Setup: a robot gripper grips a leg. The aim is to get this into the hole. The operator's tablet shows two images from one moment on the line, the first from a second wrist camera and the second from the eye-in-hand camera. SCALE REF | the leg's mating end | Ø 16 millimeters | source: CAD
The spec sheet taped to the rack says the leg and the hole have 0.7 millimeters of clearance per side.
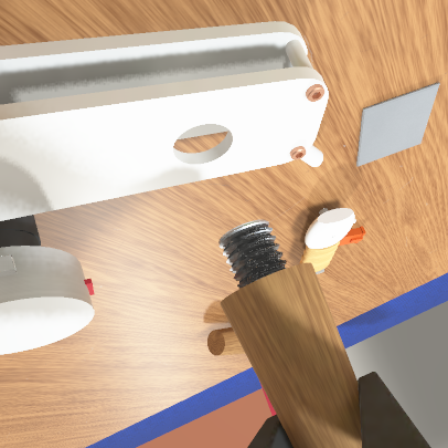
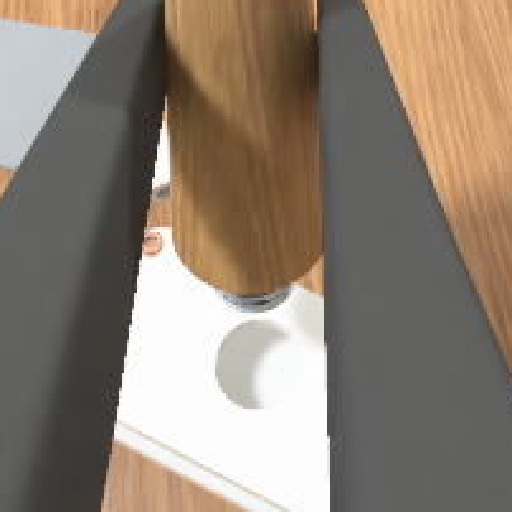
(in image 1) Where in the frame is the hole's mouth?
(203, 145)
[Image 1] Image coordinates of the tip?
(243, 231)
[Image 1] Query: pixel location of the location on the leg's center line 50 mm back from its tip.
(315, 393)
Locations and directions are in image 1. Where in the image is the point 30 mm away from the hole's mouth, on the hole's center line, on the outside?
(238, 234)
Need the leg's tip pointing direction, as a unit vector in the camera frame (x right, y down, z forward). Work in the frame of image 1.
[-0.42, -0.91, 0.07]
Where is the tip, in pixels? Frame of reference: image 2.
(254, 277)
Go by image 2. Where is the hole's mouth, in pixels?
(258, 363)
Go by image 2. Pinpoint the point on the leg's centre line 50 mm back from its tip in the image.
(244, 93)
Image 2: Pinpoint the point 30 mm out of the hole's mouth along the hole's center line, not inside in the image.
(253, 306)
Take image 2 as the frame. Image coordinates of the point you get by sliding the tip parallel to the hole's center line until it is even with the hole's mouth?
(258, 328)
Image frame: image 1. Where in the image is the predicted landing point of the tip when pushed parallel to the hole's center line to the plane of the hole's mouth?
(213, 156)
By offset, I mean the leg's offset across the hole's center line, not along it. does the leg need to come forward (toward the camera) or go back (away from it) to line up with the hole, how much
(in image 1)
forward, 6.6 mm
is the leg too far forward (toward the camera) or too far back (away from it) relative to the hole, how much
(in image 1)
too far back, 6.6 mm
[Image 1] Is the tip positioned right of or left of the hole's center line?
right
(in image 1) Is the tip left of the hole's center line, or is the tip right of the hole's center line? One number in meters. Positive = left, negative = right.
-0.0015
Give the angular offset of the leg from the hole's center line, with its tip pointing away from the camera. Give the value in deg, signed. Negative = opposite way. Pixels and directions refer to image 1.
-11
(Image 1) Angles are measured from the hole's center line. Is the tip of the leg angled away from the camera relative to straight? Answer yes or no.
no
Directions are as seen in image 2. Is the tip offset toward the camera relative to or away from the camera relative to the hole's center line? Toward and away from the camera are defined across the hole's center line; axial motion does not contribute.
away
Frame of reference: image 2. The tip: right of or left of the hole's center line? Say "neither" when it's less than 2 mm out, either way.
neither
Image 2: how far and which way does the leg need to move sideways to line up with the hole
0.6 mm left
